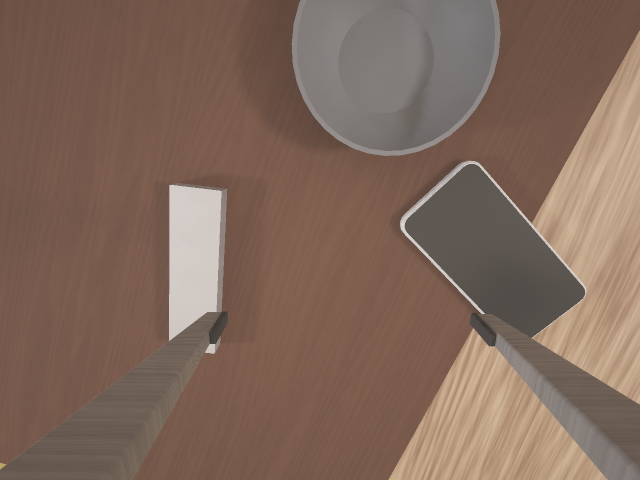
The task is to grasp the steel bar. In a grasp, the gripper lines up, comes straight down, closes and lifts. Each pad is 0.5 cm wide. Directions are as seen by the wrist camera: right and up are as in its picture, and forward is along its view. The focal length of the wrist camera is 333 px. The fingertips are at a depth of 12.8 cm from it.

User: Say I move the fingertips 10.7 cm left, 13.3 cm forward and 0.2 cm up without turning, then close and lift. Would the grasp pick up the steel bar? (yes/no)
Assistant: yes

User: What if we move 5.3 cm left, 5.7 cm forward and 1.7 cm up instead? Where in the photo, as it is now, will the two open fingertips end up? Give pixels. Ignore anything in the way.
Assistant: (161, 262) and (328, 263)

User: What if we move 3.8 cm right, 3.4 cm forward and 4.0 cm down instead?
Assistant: (325, 383) and (517, 385)
